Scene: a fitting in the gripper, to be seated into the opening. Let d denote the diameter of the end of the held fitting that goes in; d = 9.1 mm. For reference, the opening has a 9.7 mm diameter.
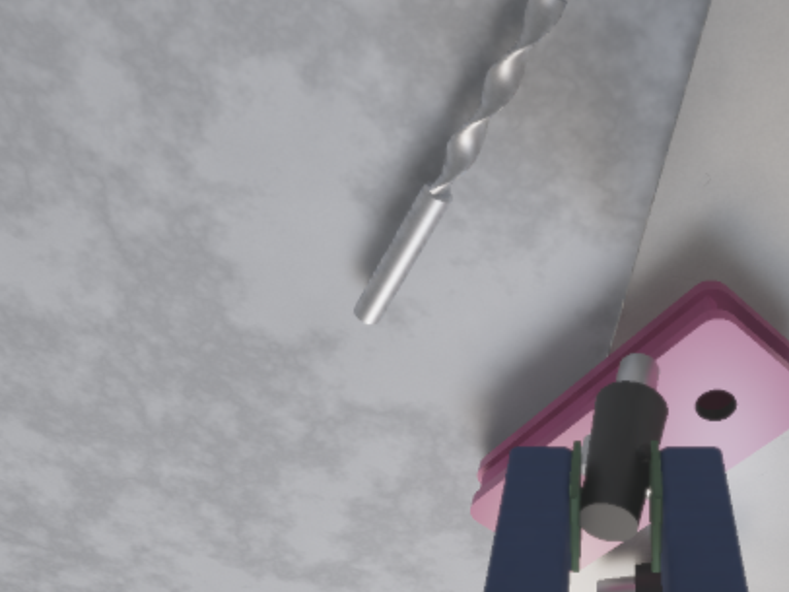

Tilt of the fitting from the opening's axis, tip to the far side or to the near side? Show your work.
Tip at (639, 367)
30 mm back along its center line: (618, 473)
If it were straight, that would be at (643, 467)
The difference has a component of 6.6 px to the far side
At about 3.73 px/mm, that's 6.6 / 3.73 = 1.8 mm
Its back end leans asin(1.8 / 30) = 3° that way, so its tip points to the near side
Answer: near side

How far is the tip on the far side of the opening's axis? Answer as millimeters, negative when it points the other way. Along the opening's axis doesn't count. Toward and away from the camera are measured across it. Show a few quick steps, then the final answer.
Tip at (639, 367), opening at (715, 405)
Gap along the axis ≈ 4.9 mm
Pushed straight in, it lands at (639, 354)
Its miss has a component of 58.5 px to the near side
Scale that way ≈ 3.29 px/mm
Offset = 58.5 / 3.29 = 17.8 mm
Answer: -17.8

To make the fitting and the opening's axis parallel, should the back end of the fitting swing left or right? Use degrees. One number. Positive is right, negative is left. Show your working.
Tip at (639, 367)
30 mm back along its center line: (618, 473)
If it were straight, that would be at (643, 467)
The difference has a component of 26.9 px left
At about 5.18 px/mm, that's 26.9 / 5.18 = 5.2 mm
Its back end leans asin(5.2 / 30) = 10° that way, so its tip points right
Answer: 10

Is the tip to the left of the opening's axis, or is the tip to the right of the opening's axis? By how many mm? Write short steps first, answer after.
Tip at (639, 367), opening at (715, 405)
Gap along the axis ≈ 4.9 mm
Pushed straight in, it lands at (639, 354)
Its miss has a component of 70.8 px left
Scale that way ≈ 4.26 px/mm
Offset = 70.8 / 4.26 = 16.6 mm
Answer: left, 16.6 mm
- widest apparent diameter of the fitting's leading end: 39 px
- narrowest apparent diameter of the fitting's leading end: 28 px
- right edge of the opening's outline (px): (735, 403)
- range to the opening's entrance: 19.0 cm
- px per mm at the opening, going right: 4.2
